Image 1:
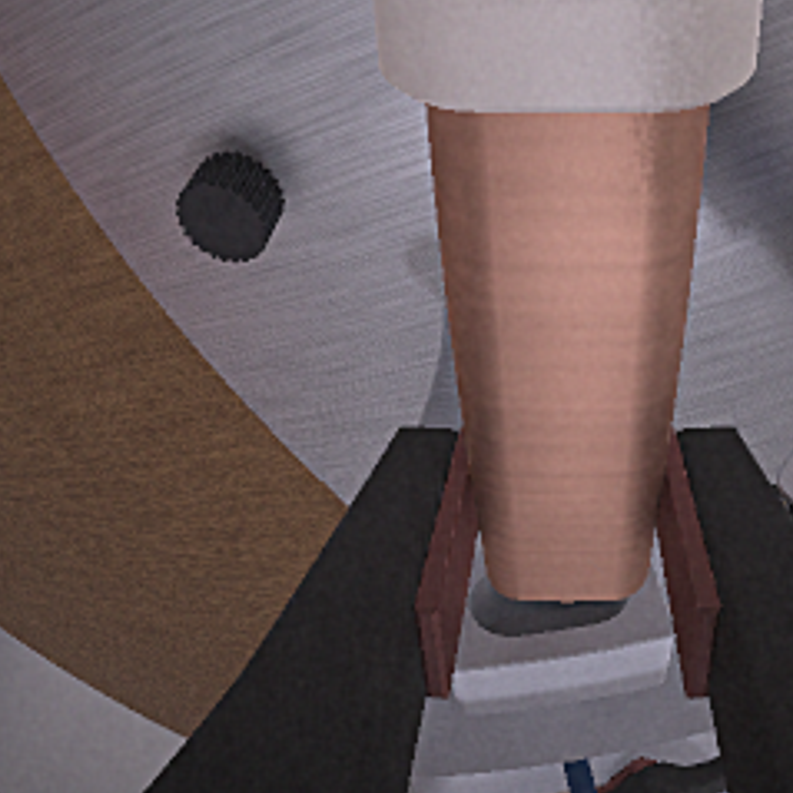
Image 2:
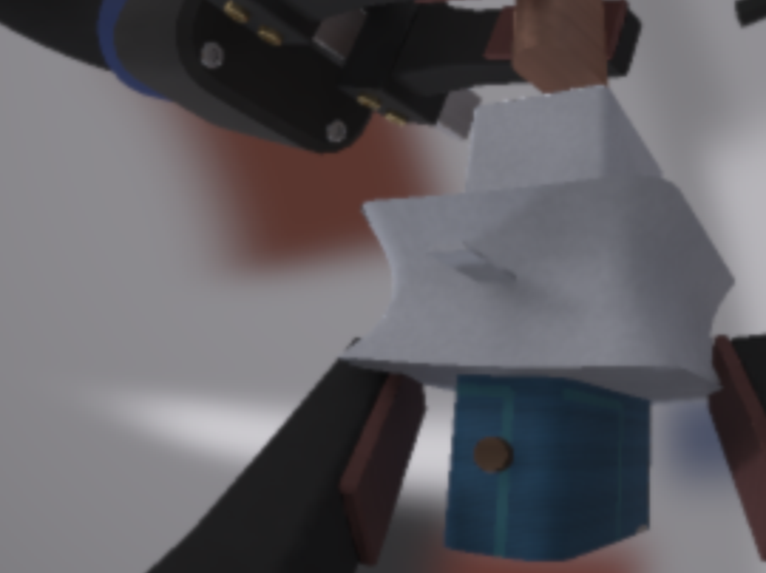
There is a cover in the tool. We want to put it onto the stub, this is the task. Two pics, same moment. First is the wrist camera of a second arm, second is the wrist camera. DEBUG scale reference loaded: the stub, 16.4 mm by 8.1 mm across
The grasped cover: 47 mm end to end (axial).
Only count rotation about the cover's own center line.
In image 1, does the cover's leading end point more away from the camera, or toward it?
Toward

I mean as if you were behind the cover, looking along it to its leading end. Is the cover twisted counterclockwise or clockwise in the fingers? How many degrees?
Counterclockwise, 21.4 degrees

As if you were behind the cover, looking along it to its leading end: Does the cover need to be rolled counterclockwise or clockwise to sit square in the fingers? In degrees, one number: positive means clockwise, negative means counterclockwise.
+21.4
